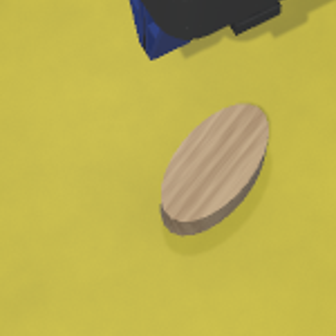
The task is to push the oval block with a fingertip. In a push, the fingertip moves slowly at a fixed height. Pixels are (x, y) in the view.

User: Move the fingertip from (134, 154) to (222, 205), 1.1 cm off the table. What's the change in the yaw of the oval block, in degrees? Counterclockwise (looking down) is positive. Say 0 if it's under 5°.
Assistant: 51
